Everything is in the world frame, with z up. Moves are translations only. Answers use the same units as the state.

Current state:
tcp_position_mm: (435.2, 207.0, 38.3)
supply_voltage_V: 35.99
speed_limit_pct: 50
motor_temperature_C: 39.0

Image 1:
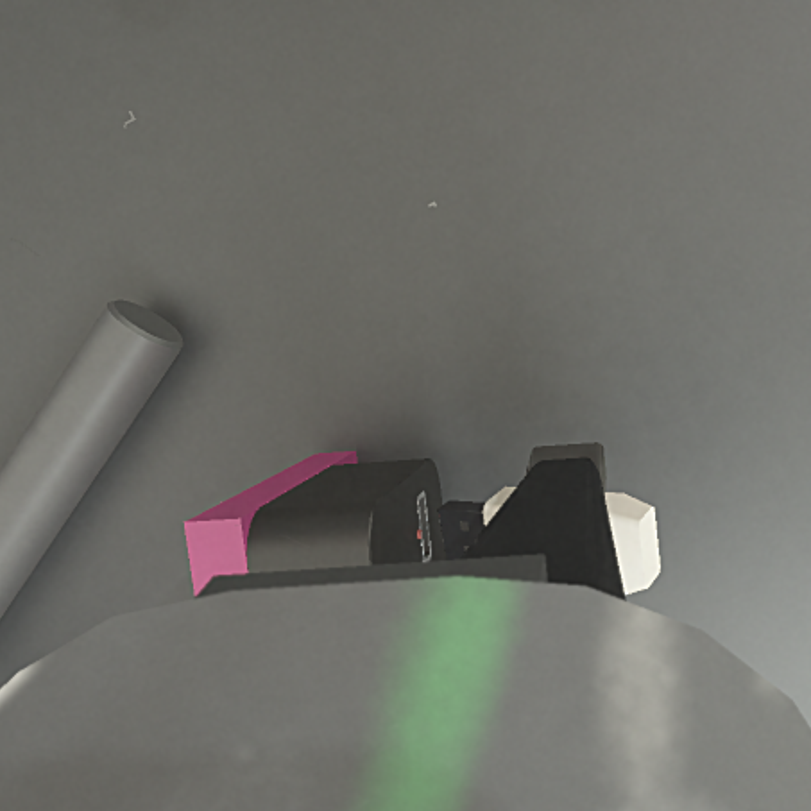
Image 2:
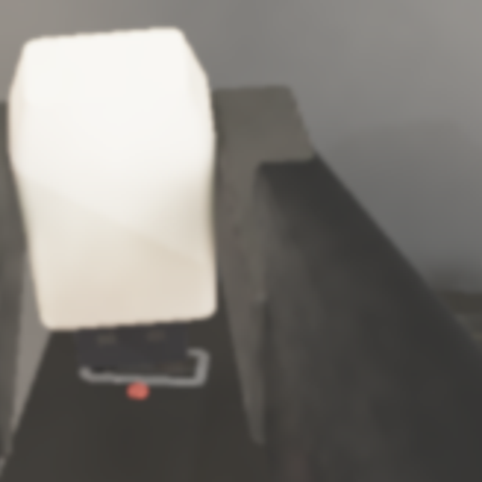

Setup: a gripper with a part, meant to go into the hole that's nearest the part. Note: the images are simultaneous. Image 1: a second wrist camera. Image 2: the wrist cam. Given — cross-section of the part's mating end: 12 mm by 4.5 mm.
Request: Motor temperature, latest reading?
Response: 39.0 C
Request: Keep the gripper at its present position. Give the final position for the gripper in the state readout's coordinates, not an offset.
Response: (435.2, 207.0, 38.3)
